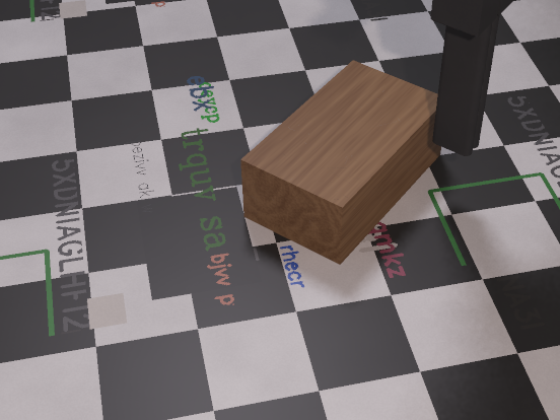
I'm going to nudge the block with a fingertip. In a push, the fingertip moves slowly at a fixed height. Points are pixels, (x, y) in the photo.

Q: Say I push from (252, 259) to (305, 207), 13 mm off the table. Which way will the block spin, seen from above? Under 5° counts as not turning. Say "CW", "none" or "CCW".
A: none
